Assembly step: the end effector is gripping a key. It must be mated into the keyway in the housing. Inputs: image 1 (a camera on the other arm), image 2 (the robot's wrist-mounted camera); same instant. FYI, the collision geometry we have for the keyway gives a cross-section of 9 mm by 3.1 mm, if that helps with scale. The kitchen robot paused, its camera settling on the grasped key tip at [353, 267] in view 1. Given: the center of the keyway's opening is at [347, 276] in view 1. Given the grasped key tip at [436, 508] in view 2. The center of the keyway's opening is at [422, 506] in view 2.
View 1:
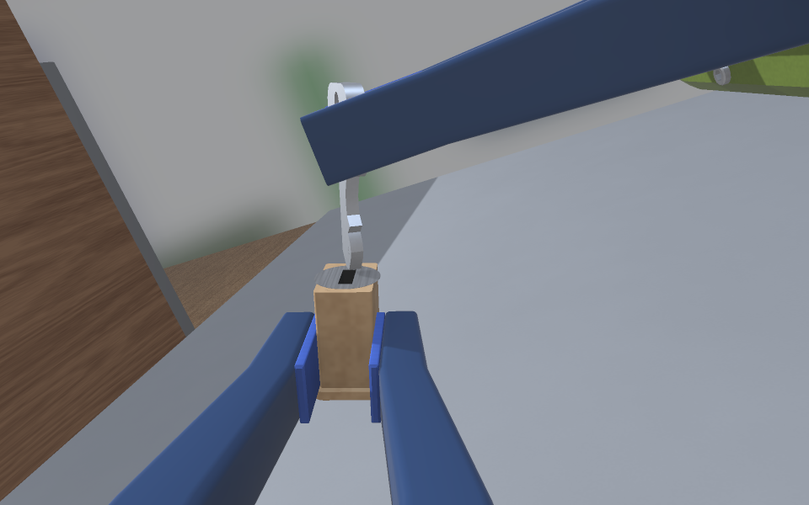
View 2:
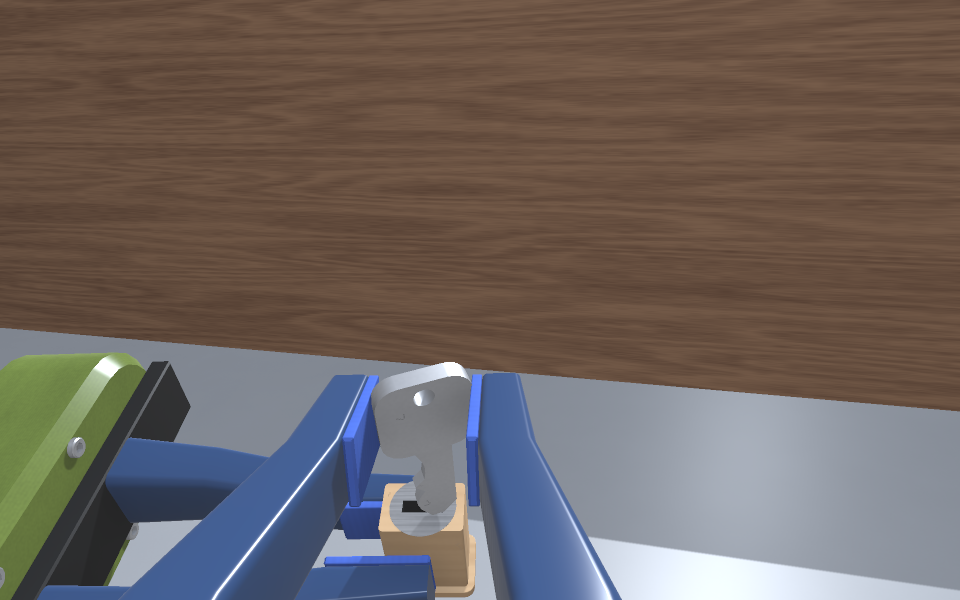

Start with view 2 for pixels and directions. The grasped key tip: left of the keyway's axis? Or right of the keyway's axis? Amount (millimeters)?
Right, 2.9 mm
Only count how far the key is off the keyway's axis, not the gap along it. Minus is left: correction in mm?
-2.9 mm
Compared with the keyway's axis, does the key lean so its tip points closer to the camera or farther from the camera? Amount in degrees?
0°
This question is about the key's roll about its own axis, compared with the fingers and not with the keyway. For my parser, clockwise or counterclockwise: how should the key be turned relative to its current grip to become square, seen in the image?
clockwise
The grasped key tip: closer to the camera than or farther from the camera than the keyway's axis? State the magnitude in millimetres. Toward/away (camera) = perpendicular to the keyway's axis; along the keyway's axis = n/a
Closer, 1.7 mm
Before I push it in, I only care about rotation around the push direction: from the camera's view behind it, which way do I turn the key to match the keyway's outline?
Clockwise
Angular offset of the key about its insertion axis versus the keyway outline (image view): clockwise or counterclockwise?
counterclockwise
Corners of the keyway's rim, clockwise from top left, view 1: [342, 269], [356, 269], [352, 284], [337, 284]
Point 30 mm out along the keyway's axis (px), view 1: [340, 139]
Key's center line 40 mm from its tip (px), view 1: [344, 82]
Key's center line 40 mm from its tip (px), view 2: [419, 376]
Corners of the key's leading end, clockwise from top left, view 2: [429, 504], [440, 501], [444, 511], [432, 515]
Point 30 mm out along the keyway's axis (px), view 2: [409, 413]
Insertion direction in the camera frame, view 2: [0.03, 0.79, 0.61]
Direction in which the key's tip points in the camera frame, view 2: [0.03, 0.79, 0.61]
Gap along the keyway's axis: 1.0 mm
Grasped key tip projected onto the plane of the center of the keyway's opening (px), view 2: [436, 510]
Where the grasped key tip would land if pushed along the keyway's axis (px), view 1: [354, 271]
